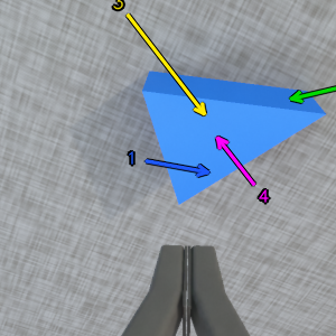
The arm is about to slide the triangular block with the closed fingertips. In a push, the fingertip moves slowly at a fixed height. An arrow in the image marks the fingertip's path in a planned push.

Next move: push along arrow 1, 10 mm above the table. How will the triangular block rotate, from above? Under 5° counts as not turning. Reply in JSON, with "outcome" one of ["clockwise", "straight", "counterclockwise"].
{"outcome": "counterclockwise"}
